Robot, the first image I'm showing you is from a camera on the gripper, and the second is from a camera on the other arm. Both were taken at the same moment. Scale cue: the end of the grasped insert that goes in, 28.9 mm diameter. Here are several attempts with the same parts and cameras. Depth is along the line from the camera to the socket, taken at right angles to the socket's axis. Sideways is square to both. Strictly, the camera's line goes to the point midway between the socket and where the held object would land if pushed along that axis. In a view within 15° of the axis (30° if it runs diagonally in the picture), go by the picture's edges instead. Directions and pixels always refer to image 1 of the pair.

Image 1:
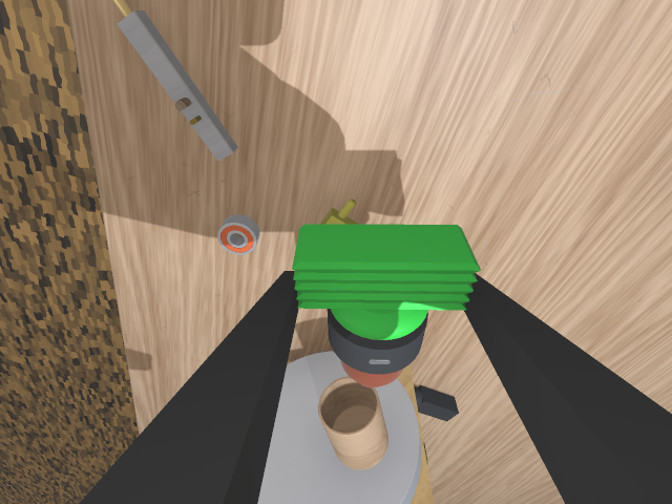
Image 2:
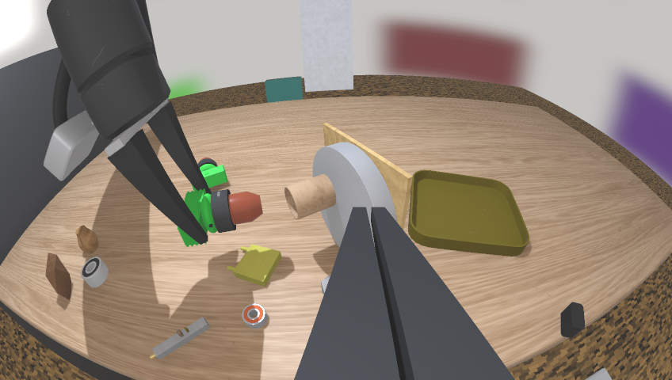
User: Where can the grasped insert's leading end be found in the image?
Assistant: (370, 370)

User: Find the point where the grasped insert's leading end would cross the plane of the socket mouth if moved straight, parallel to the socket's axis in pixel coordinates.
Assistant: (378, 398)

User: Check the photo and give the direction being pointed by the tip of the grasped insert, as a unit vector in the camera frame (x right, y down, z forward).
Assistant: [0.01, 0.78, 0.63]

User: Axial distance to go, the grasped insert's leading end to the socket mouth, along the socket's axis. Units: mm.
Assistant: 24.4 mm

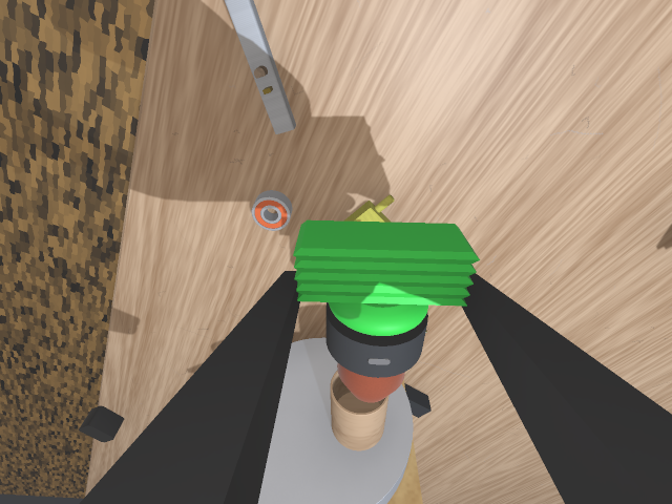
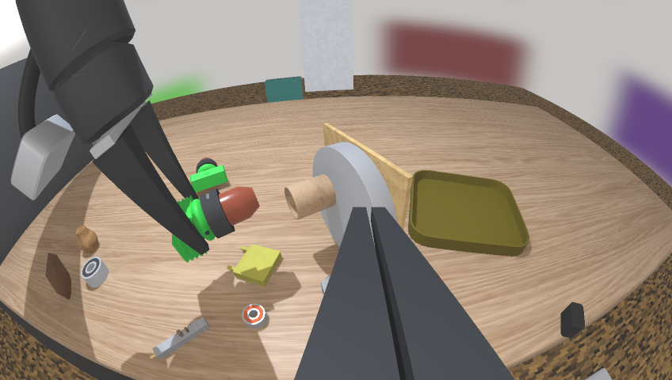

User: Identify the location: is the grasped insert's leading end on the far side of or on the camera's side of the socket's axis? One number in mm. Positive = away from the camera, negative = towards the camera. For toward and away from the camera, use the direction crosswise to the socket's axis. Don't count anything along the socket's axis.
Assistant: -17.1

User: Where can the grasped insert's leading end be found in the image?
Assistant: (369, 385)

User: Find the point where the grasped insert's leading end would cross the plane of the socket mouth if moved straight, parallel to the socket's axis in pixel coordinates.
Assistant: (366, 418)

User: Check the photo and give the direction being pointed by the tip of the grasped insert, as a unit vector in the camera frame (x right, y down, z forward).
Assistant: [-0.01, 0.87, 0.50]

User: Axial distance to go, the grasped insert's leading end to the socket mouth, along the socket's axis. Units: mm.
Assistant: 29.1 mm

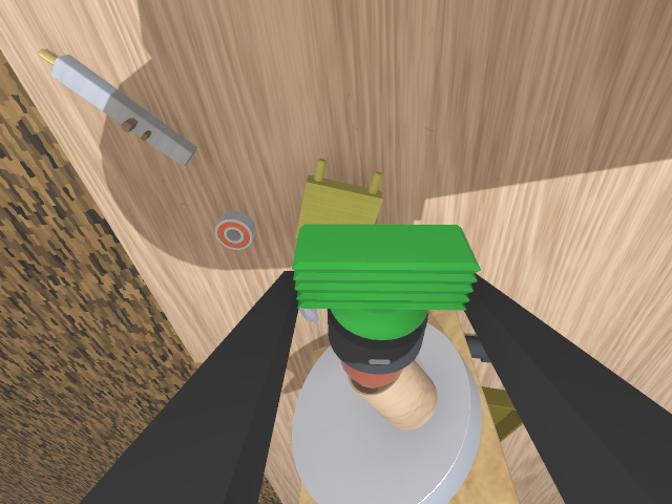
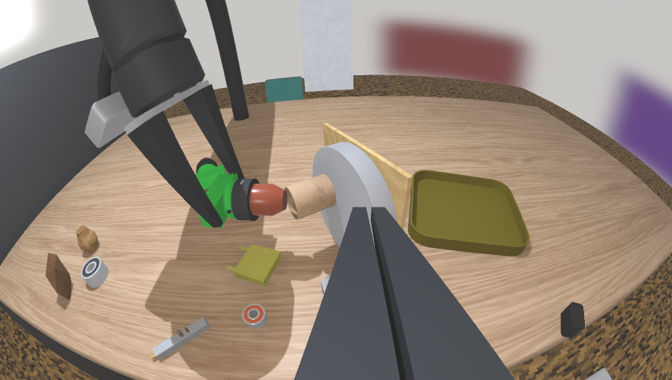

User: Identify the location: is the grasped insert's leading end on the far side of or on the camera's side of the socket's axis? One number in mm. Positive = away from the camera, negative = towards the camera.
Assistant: -4.8

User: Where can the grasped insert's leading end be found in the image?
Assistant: (370, 370)

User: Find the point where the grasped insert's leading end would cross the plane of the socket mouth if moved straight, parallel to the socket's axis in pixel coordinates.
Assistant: (376, 375)

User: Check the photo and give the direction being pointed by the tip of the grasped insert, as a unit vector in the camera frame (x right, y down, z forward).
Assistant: [0.01, 0.78, 0.63]

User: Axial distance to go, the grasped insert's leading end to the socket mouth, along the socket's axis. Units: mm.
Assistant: 4.9 mm

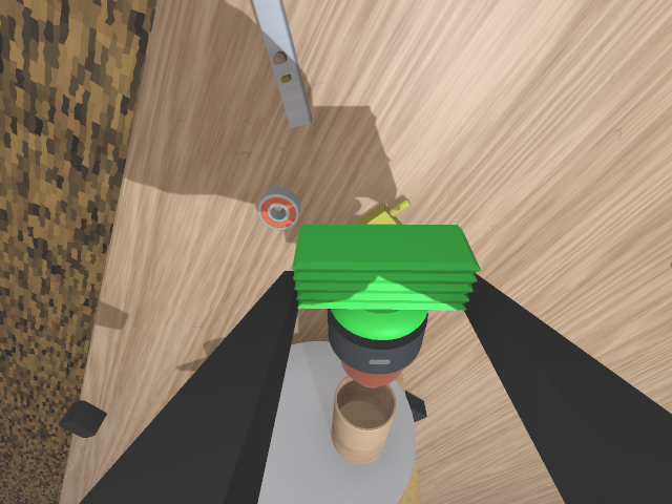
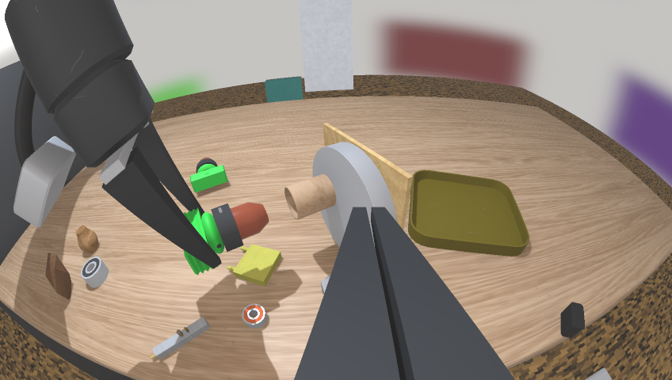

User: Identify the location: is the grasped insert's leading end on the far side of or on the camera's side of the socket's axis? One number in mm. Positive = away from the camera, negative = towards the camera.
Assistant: 0.2

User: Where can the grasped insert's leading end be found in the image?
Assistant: (370, 370)

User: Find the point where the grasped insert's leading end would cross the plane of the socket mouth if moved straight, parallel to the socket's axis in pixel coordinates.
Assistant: (365, 398)

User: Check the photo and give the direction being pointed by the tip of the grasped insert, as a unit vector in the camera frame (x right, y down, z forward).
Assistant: [0.01, 0.78, 0.63]

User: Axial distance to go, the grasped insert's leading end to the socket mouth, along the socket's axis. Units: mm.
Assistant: 25.4 mm

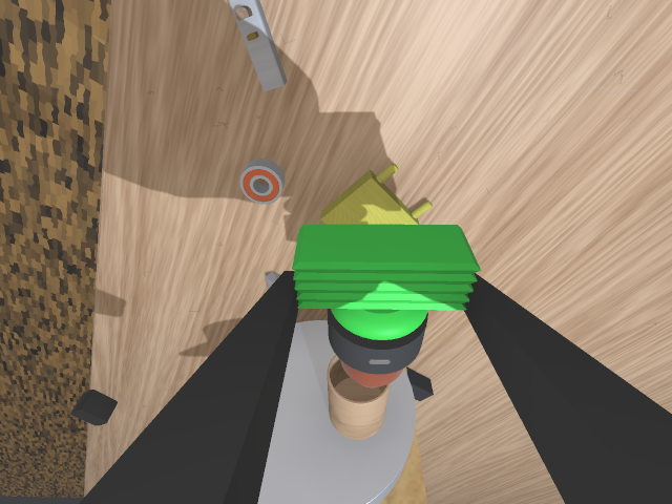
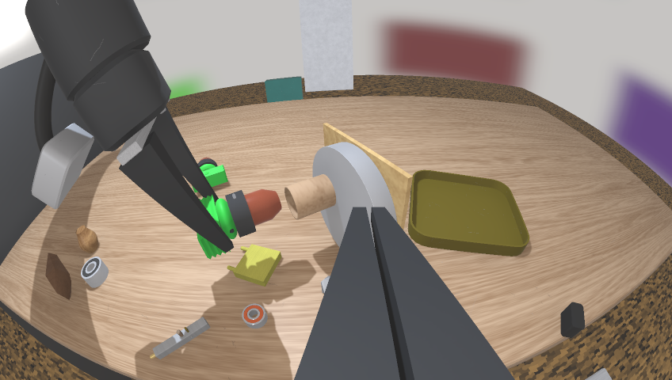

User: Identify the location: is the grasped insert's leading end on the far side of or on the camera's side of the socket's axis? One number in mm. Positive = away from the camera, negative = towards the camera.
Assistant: -3.9

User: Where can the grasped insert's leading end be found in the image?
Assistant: (370, 370)

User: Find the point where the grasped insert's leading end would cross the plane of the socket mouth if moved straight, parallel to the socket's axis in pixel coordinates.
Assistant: (369, 381)

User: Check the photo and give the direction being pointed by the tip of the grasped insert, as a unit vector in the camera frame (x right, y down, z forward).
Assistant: [0.01, 0.78, 0.63]

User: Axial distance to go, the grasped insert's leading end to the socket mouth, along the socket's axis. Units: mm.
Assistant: 10.0 mm
